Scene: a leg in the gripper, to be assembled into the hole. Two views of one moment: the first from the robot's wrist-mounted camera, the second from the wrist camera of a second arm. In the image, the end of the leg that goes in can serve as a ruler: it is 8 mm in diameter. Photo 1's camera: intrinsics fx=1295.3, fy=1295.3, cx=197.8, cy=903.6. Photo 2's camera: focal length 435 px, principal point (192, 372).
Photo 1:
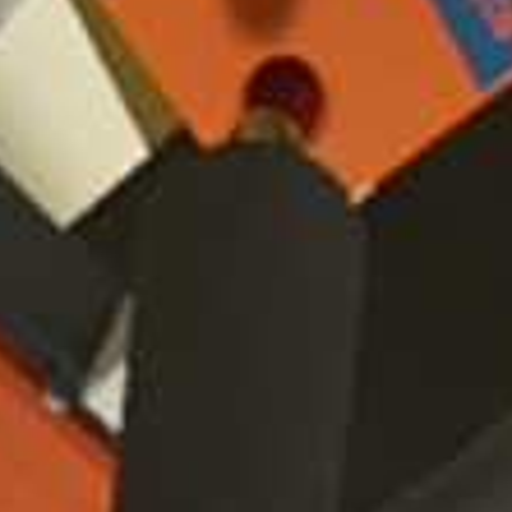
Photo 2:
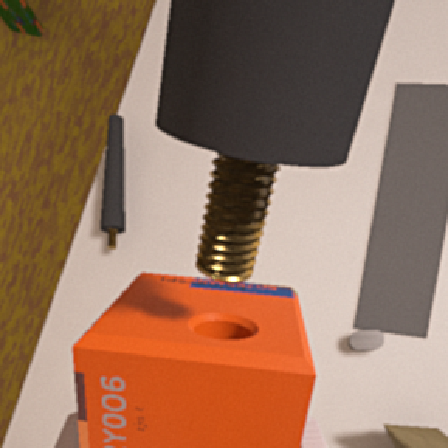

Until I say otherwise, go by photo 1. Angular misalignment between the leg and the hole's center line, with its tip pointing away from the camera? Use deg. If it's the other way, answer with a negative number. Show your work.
If it were straight, the leg would be seen about 21° from end-on
It's seen about 32° from end-on
Its rear end leans 32 - 21 = 11° away from the camera, so its tip points towards the camera
=> -11
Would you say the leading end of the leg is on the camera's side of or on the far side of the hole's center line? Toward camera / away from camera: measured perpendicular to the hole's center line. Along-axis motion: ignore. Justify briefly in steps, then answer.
Photo 1: tip at (262, 147), hole at (282, 104)
Photo 2: tip at (223, 270), hole at (223, 325)
Let g be the gap along the axis, d the offset away from photo 1's camera, and s the offset to the right in photo 1
s ≈ -2.1 mm
In photo 1 it looks 3.6 mm out along the axis: 0.34 g + 0.94 d + 0.02 s = 3.6
In photo 2 it looks 7.3 mm out along the axis: 0.93 g - 0.23 d + 0.3 s = 7.3
Solving: g = 8.7 mm, d = 0.7 mm
=> Far side
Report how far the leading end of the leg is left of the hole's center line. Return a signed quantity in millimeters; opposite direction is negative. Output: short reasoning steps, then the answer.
Tip at (262, 147), hole at (282, 104)
Gap along the axis ≈ 8.7 mm
Pushed straight in, it lands at (262, 112)
Its miss has a component of 19.9 px left
Scale that way ≈ 9.69 px/mm
Offset = 19.9 / 9.69 = 2.1 mm
=> +2.1
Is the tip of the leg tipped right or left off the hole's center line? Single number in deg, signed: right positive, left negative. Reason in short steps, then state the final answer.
Tip at (262, 147)
30 mm back along its center line: (239, 354)
If it were straight, that would be at (260, 295)
The difference has a component of 21.6 px left
At about 11.52 px/mm, that's 21.6 / 11.52 = 1.9 mm
Its rear end leans asin(1.9 / 30) = 4° that way, so its tip points right
=> +4
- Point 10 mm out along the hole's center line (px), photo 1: (283, 144)
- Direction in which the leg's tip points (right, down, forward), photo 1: [0.09, -0.88, 0.46]
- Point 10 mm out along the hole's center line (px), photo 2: (230, 257)
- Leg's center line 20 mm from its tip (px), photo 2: (260, 94)
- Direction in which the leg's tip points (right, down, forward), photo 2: [-0.15, 0.77, 0.61]
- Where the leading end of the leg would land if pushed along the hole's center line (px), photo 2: (217, 330)
